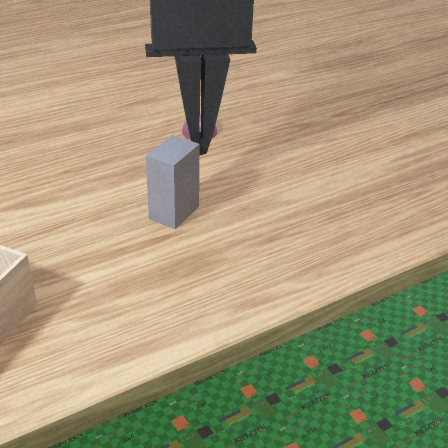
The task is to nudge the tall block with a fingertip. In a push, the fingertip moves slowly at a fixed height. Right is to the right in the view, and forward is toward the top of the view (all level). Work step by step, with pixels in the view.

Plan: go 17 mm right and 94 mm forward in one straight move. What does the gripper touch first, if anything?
Path of the gripper's tip: (200, 151) to (217, 108)
Height above the table: 46 mm to 46 mm
Nothing is in the way.
Answer: Nothing
